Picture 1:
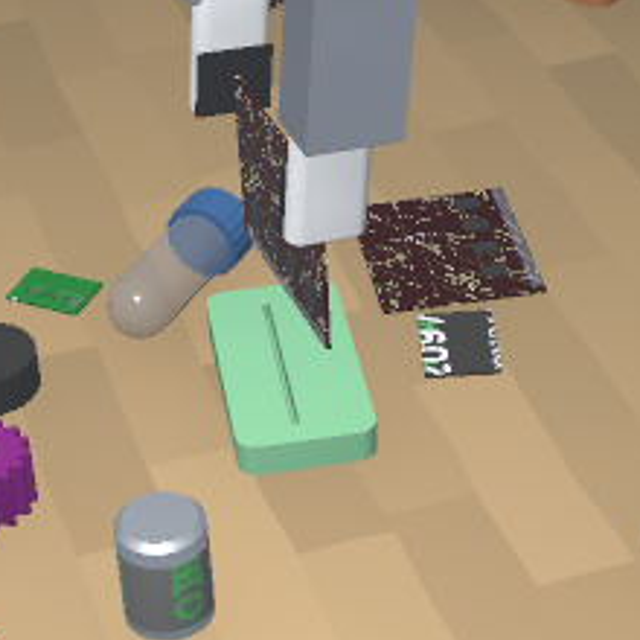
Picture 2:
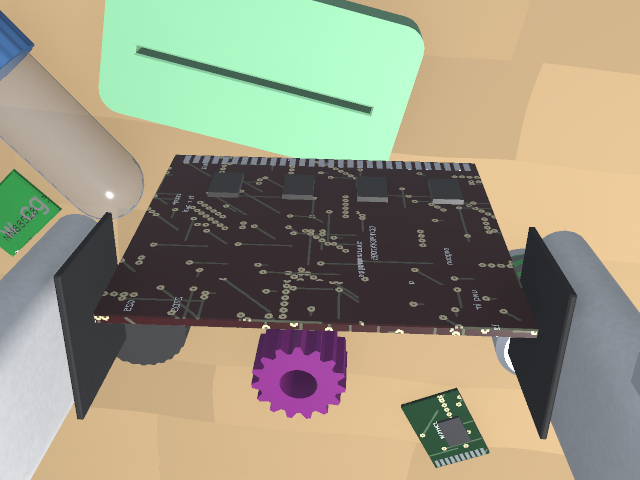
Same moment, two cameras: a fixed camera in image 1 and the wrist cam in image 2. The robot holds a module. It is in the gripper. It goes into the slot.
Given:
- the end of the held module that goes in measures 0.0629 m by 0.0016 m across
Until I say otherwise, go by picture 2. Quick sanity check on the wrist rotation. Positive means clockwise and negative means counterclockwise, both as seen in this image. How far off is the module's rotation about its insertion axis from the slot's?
-13.1°
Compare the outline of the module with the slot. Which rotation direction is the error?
Counterclockwise
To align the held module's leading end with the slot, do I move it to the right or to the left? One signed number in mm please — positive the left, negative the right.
+20.8
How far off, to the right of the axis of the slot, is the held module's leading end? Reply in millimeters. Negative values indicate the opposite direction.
+20.8
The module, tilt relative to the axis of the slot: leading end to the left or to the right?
left
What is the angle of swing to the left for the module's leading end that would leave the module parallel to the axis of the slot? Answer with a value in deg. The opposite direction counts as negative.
-1.7
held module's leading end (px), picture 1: [286, 288]
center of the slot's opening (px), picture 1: [280, 360]
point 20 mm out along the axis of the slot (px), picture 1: [276, 307]
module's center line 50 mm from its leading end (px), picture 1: [277, 143]
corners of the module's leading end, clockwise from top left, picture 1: [246, 234], [251, 233], [329, 346], [324, 348]
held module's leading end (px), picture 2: [324, 162]
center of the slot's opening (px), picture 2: [254, 80]
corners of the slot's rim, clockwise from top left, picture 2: [138, 46], [369, 107], [367, 113], [138, 54]
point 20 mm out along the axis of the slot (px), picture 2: [242, 106]
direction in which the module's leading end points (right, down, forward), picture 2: [0.04, -0.52, 0.85]
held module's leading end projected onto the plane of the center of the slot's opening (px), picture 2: [332, 97]
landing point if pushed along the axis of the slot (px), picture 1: [293, 400]
